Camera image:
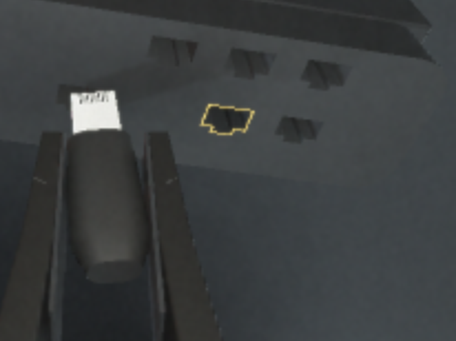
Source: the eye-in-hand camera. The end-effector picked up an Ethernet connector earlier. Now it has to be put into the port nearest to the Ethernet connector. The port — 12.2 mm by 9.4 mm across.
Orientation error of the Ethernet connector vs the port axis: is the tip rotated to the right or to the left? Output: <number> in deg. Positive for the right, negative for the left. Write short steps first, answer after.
Tip at (92, 101)
30 mm back along its center line: (105, 196)
If it were straight, that would be at (92, 195)
The difference has a component of 13.2 px to the right
At about 4.42 px/mm, that's 13.2 / 4.42 = 3.0 mm
Its back end leans asin(3.0 / 30) = 6° that way, so its tip points to the left
So: -6

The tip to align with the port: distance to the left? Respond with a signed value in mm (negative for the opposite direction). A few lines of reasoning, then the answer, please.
Tip at (92, 101), port at (79, 96)
Gap along the axis ≈ 1.9 mm
Pushed straight in, it lands at (92, 96)
Its miss has a component of 13.5 px to the right
Scale that way ≈ 3.64 px/mm
Offset = 13.5 / 3.64 = 3.7 mm
So: 3.7

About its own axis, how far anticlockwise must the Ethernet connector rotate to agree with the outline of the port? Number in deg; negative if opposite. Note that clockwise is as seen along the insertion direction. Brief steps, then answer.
Across its tip, its midline runs from (71, 102) to (113, 99)
Matched to the port, that would run from (71, 99) to (113, 102)
So it's rolled about 11° anticlockwise
So: -11

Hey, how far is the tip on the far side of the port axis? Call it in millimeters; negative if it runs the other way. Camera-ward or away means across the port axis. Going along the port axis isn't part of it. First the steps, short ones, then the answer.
Tip at (92, 101), port at (79, 96)
Gap along the axis ≈ 1.9 mm
Pushed straight in, it lands at (92, 96)
Its miss has a component of 0.8 px nearer to the camera
Scale that way ≈ 2.74 px/mm
Offset = 0.8 / 2.74 = 0.3 mm
So: -0.3

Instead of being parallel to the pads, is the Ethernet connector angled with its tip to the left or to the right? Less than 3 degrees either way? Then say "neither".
Left

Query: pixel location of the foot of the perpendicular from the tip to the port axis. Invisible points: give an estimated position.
(79, 101)
